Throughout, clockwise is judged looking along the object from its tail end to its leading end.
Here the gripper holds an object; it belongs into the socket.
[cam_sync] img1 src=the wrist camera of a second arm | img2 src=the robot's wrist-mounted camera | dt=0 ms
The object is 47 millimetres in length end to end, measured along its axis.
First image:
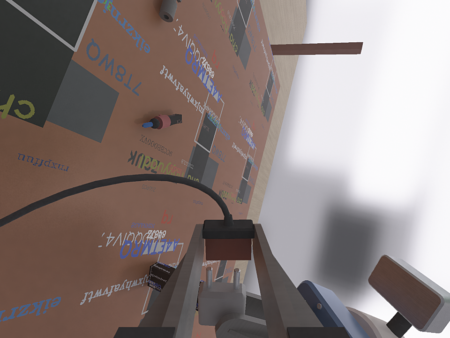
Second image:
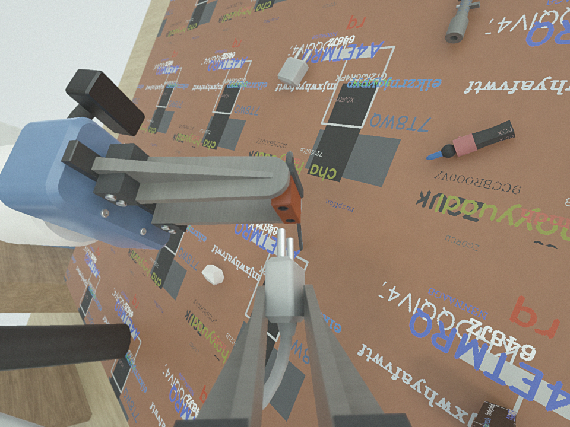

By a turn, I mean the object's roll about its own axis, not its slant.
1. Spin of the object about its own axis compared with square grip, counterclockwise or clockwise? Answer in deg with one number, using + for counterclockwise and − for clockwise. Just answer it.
14.8
